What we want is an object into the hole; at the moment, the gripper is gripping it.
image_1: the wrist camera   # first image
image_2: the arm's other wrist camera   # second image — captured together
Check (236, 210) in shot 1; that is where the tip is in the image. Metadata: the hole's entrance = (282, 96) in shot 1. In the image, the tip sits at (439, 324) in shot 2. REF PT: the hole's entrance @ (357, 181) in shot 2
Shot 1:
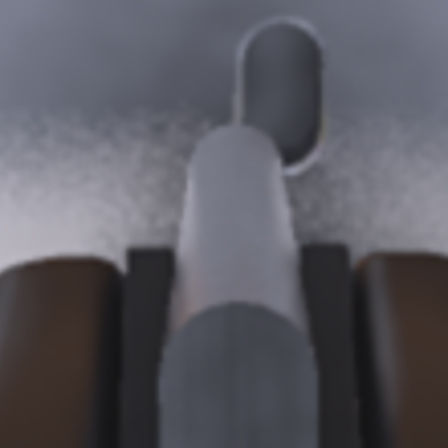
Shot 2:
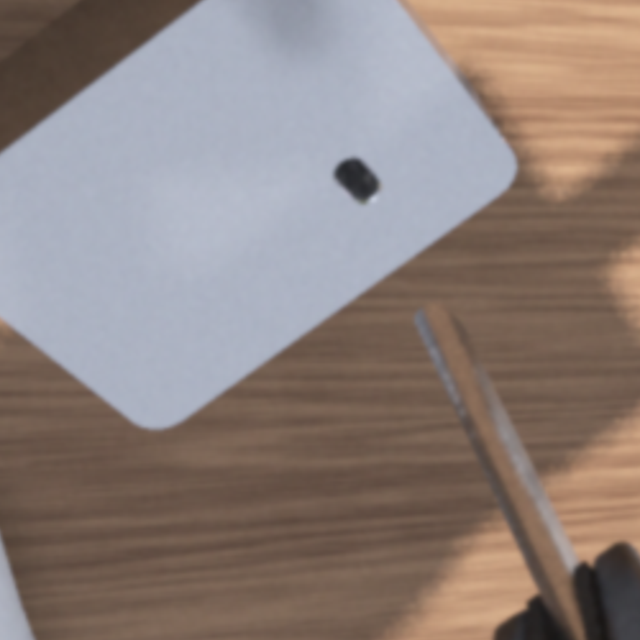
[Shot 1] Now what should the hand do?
Turn the object 3 degrees clockwise, as seen from its back end. Shift the object 2.3 mm right and 2.7 mm up in the image. Then push it straight in.
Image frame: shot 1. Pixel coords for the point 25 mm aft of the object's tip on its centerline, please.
(237, 272)
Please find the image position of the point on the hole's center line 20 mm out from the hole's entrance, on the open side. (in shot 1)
(287, 121)
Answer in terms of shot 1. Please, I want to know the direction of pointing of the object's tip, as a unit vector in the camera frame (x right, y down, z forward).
[0.05, -0.13, 0.99]
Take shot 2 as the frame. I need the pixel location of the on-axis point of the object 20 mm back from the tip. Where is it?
(498, 448)
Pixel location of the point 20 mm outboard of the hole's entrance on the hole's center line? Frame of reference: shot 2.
(400, 274)
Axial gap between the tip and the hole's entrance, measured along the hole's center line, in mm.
34.2 mm
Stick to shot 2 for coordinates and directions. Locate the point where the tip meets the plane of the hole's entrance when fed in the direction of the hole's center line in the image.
(359, 157)
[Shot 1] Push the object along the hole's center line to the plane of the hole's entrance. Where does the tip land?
(235, 150)
